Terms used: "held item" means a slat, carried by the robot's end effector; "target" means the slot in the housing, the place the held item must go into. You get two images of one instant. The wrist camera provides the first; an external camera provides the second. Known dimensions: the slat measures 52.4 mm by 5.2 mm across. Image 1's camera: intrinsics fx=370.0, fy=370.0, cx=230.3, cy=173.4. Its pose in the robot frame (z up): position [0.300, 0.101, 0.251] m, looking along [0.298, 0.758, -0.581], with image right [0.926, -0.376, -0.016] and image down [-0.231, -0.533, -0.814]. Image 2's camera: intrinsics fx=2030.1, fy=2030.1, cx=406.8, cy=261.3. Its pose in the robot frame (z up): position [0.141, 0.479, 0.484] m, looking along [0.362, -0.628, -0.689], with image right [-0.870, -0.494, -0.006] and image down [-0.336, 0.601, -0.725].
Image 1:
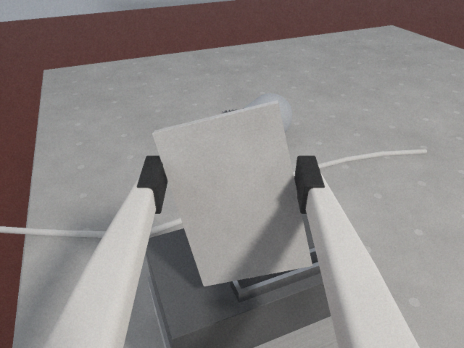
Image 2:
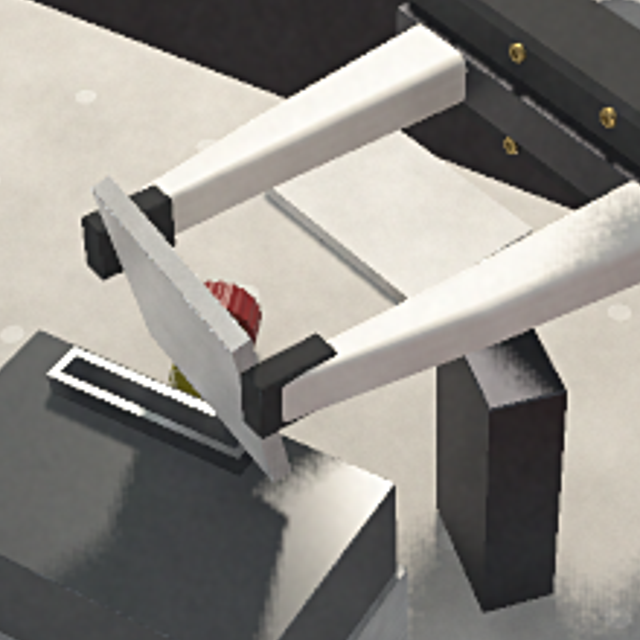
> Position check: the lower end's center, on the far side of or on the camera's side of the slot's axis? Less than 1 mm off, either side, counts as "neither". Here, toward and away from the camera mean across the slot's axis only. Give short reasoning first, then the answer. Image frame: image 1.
Image 1: lower end at (257, 273), slot at (287, 266)
Image 2: lower end at (219, 402), slot at (153, 401)
Let g be the gap along the axis, d the offset away from image 1's camera, and s the offset to the right in image 1
s ≈ -14.5 mm
In image 1 it looks -5.2 mm out along the axis: 0.66 g + 0.75 d + 0.04 s = -5.2
In image 2 it looks -2.6 mm out along the axis: 0.68 g - 0.24 d + 0.69 s = -2.6
Solving: g = 6.7 mm, d = -12.0 mm
Answer: camera's side
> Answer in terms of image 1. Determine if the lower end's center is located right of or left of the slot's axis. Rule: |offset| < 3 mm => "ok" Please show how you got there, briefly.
Lower end at (257, 273), slot at (287, 266)
Gap along the axis ≈ 6.8 mm
Pushed straight in, it lands at (256, 282)
Its miss has a component of 29.4 px left
Scale that way ≈ 2.02 px/mm
Offset = 29.4 / 2.02 = 14.6 mm
Answer: left
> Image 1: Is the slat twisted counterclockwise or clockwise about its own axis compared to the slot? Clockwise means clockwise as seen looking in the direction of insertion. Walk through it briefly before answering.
Across its lower end, its midline runs from (204, 283) to (311, 263)
Matched to the slot, that would run from (206, 296) to (304, 252)
So it's rolled about 22° clockwise
Answer: clockwise
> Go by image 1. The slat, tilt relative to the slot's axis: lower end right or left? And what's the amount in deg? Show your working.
Lower end at (257, 273)
50 mm back along its center line: (231, 178)
If it were straight, that would be at (260, 191)
The difference has a component of 31.9 px left
At about 2.4 px/mm, that's 31.9 / 2.4 = 13.3 mm
Its upper end leans asin(13.3 / 50) = 15° that way, so its lower end points right
Answer: right, 15°
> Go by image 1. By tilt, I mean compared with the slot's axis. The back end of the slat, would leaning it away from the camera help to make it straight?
No
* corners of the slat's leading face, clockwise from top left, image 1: (204, 280), (310, 259), (312, 266), (203, 286)
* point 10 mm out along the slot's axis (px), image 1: (288, 253)
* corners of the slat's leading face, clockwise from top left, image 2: (150, 335), (166, 323), (291, 471), (274, 484)
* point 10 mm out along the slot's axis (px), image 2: (150, 374)
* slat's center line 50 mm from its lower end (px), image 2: (188, 316)
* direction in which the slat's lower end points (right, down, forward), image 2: [0.06, 0.45, 0.89]
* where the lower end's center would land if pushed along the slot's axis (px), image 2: (221, 420)
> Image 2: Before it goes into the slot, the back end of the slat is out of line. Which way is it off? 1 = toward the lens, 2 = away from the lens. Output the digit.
1
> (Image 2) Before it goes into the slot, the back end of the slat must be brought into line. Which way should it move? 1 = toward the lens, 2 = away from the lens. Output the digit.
2
